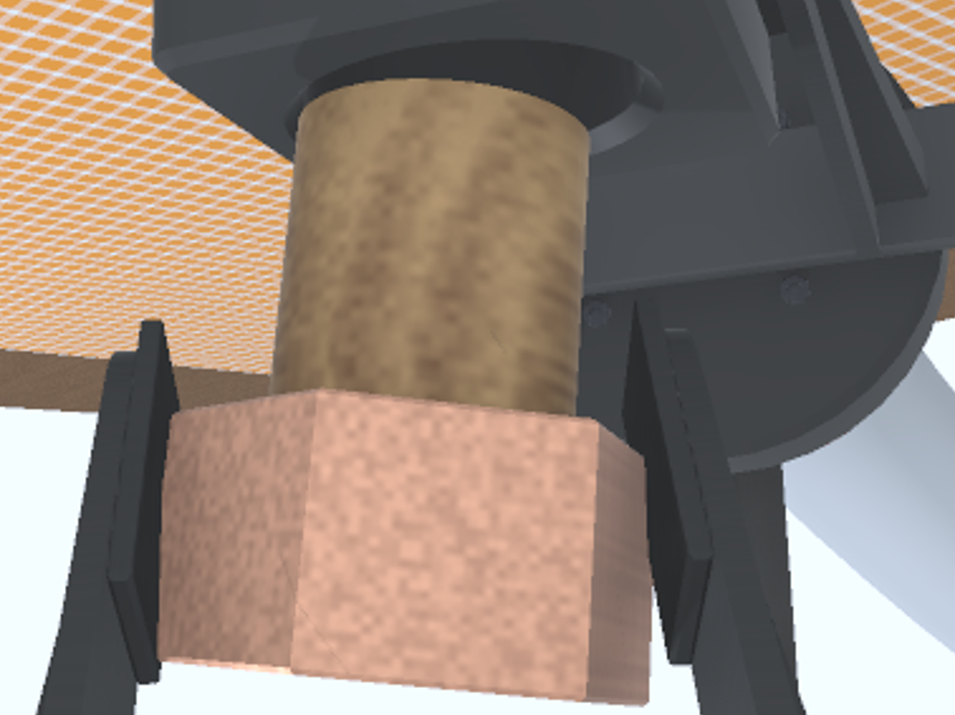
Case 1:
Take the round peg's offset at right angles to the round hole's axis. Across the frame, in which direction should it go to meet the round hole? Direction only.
right
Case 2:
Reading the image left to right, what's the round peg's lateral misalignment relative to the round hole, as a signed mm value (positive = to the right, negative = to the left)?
-3.1 mm
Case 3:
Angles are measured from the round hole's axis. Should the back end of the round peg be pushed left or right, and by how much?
Right, 7°
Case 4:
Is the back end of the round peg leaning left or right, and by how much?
Left, 7°
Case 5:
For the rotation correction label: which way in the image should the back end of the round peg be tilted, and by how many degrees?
Right, 7°
